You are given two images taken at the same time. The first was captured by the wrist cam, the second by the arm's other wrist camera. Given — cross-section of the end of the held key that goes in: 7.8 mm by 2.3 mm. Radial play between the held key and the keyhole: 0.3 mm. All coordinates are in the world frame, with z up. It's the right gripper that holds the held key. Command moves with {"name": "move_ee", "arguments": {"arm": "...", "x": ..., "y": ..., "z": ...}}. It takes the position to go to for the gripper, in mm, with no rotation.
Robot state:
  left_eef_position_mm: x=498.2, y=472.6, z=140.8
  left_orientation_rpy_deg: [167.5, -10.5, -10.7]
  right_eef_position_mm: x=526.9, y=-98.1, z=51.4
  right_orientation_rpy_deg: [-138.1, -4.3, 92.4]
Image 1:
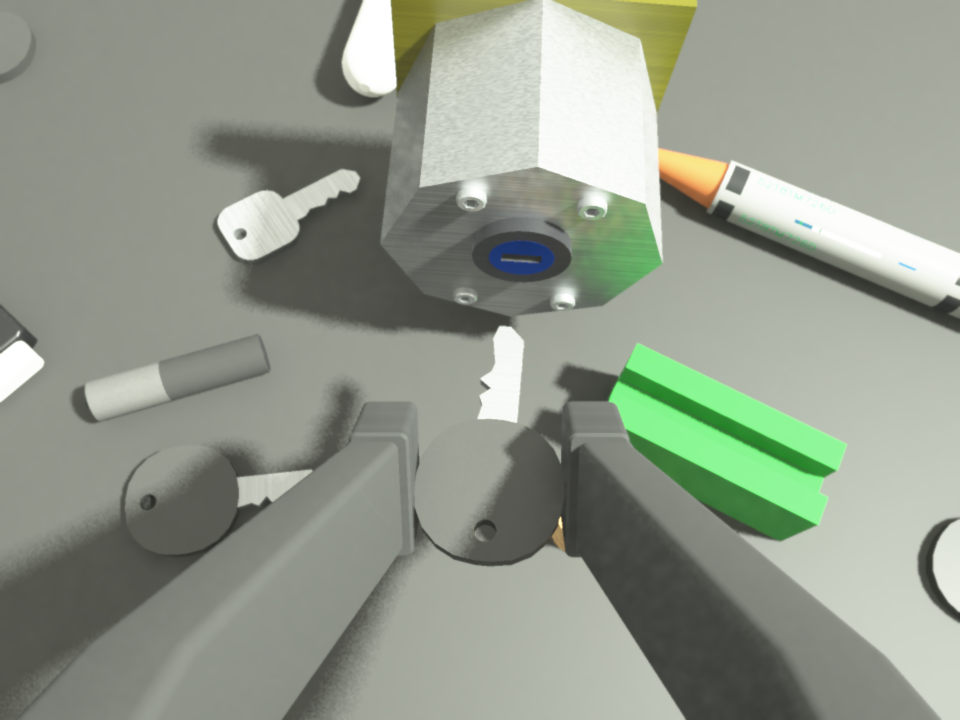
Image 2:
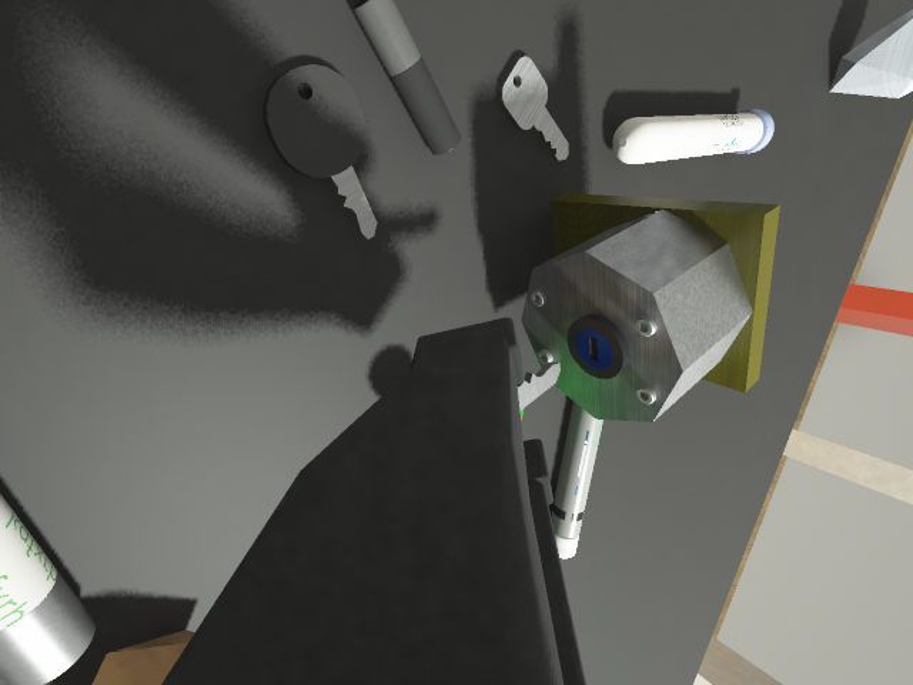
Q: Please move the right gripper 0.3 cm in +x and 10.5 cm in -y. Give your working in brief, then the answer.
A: Now at x=526.9, y=-98.1, z=51.4
Move by x=3.0, y=-105.0, z=0.0
x: 526.9 + 3.0 = 529.9
y: -98.1 - 105.0 = -203.1
z: 51.4 + 0.0 = 51.4
Answer: {"name": "move_ee", "arguments": {"arm": "right", "x": 529.9, "y": -203.1, "z": 51.4}}
